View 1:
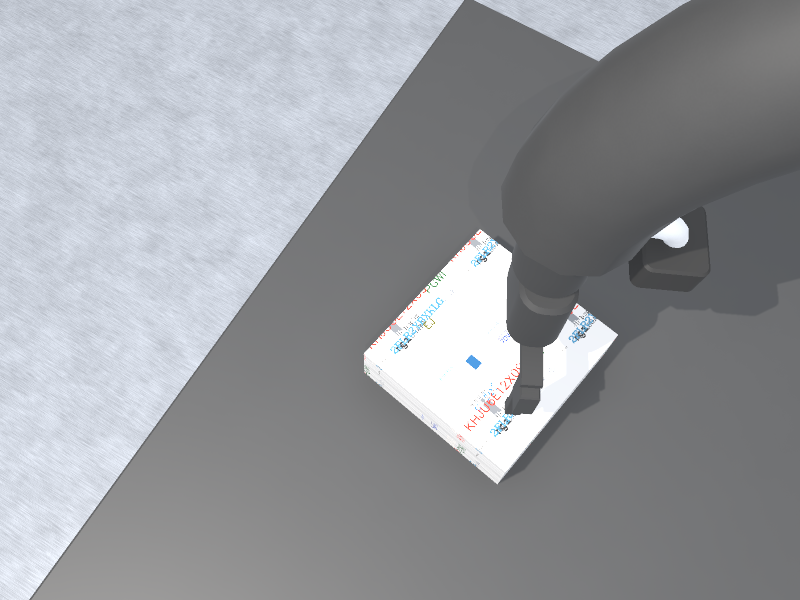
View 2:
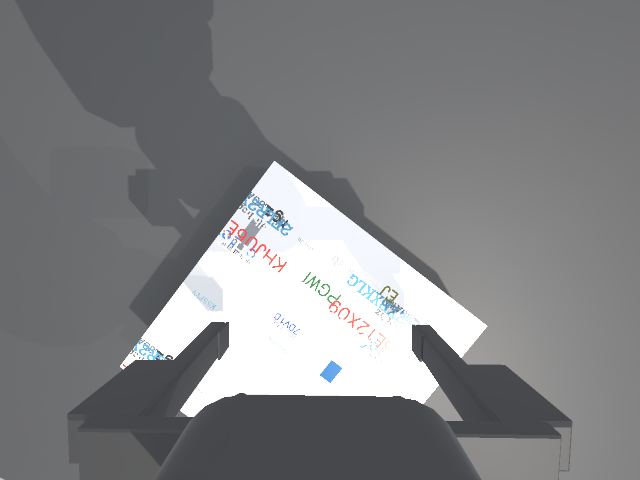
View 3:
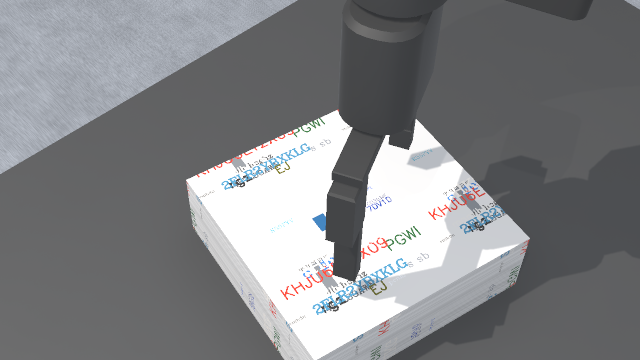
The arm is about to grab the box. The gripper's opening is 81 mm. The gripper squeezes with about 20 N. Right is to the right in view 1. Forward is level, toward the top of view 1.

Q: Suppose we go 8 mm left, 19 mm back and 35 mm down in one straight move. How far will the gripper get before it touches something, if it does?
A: About 25 mm
